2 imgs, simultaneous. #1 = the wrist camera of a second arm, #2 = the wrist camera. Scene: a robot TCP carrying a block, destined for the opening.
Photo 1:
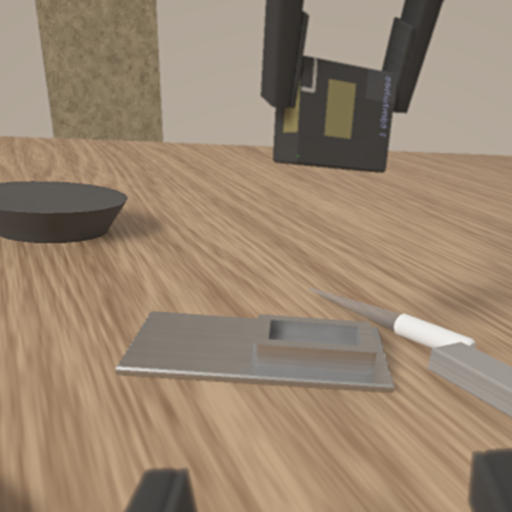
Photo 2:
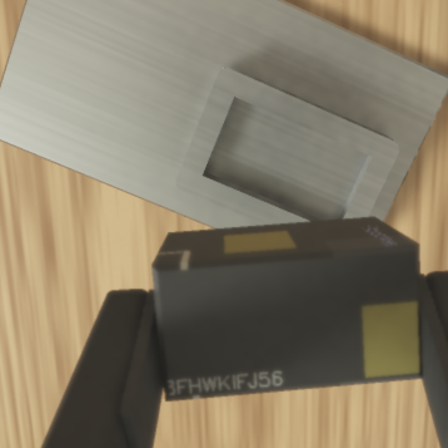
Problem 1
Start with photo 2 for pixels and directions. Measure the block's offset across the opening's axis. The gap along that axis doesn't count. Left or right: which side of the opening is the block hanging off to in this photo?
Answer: left
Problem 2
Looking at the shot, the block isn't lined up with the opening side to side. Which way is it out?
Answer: Left
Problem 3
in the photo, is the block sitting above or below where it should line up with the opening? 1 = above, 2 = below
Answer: 2
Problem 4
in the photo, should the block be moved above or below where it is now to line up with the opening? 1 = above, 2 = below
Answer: 1
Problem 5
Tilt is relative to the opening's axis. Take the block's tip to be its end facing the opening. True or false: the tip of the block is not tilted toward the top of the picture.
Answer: True
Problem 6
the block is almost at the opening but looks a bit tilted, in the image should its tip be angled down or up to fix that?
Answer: its tip should be angled up.
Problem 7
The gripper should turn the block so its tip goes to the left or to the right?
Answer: So the tip goes to the right.
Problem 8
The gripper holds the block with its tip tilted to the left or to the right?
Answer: The tip is tilted to the left.
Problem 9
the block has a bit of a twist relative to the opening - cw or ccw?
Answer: ccw
